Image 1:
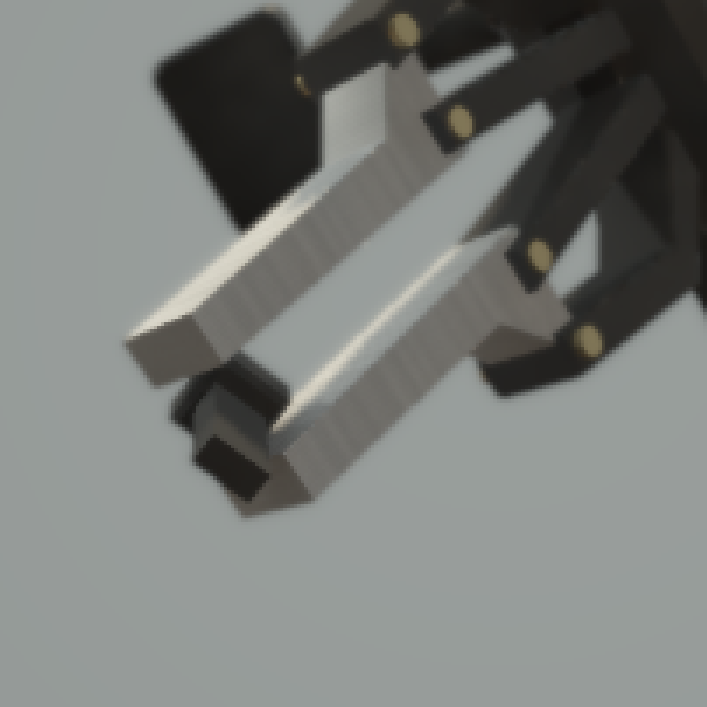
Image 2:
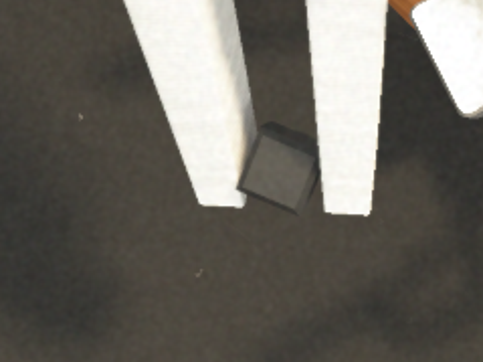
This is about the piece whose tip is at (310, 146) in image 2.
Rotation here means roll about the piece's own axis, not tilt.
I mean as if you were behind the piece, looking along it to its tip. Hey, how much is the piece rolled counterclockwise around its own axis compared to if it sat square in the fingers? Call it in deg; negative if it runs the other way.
-20

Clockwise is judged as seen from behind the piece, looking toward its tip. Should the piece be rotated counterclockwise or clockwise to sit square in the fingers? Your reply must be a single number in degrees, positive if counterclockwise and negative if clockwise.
20

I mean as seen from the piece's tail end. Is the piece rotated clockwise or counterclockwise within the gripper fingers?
Clockwise

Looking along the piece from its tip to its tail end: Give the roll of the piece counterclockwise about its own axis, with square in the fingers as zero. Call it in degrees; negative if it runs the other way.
20
